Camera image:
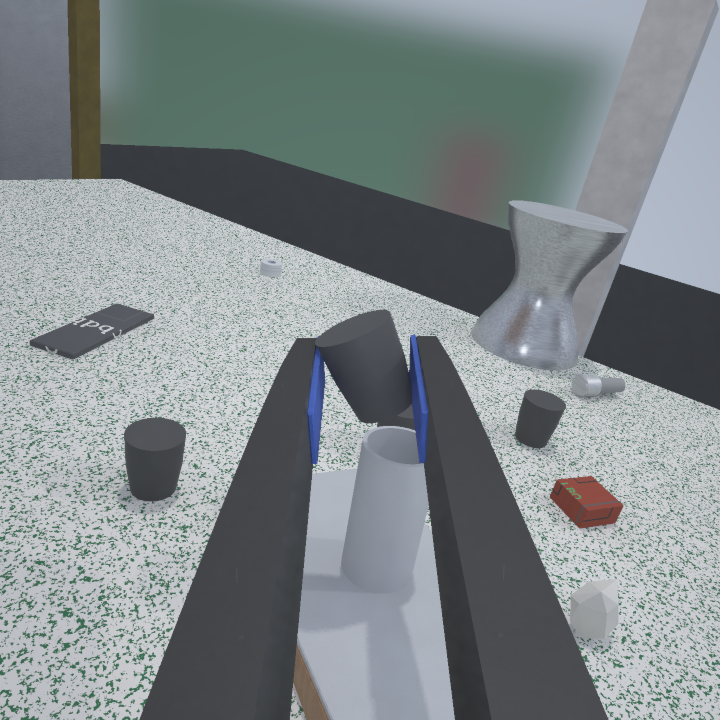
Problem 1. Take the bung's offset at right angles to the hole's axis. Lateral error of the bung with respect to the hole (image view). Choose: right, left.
Left
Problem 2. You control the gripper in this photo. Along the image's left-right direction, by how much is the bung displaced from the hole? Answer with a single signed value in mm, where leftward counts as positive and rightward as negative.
+7 mm
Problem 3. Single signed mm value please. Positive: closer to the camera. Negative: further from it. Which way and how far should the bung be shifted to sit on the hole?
-9
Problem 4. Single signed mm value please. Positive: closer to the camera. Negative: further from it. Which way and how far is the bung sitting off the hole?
9
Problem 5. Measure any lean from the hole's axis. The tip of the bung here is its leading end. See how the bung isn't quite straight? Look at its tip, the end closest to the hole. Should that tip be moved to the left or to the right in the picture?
Left
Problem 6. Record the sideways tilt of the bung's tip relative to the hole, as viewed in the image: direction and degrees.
Right, 31°
